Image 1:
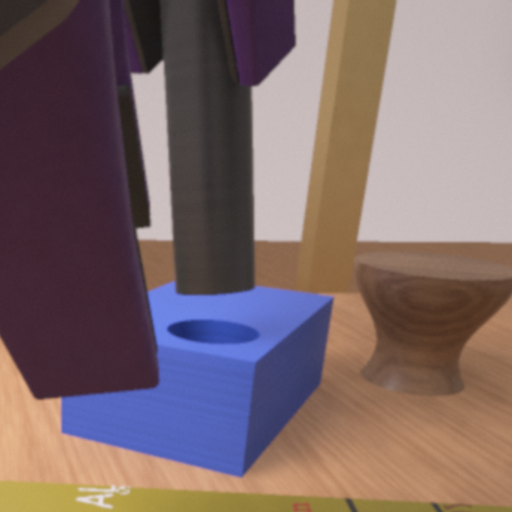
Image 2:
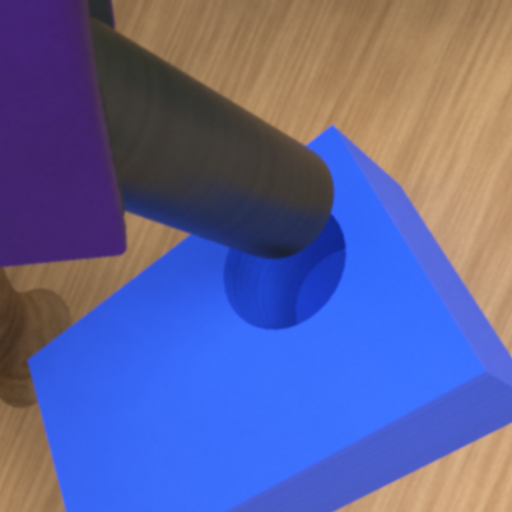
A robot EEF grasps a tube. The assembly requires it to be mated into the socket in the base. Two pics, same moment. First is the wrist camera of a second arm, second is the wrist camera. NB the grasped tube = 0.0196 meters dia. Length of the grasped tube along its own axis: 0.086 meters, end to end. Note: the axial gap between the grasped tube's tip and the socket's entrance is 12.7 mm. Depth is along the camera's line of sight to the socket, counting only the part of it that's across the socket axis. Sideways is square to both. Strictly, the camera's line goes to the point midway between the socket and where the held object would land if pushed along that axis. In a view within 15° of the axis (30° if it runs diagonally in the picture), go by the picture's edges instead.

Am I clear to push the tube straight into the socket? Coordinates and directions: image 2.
Not yet. Swing the tube's rear end 5 deg toward the top of the picture and 7 deg away from the viewer, pivoting on its tip. Move the tube 9 mm toward the bottom of the picture. Then guide it straight in.
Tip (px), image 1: (215, 289)
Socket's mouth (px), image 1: (213, 331)
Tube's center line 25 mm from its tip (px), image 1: (211, 181)
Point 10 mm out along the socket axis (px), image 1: (216, 293)
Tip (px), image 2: (277, 201)
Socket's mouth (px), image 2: (281, 263)
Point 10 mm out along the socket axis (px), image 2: (251, 246)
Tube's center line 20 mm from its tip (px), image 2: (213, 171)
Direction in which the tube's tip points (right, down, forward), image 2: [0.66, 0.12, 0.74]
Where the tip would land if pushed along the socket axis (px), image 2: (314, 226)
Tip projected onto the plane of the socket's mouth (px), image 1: (210, 340)
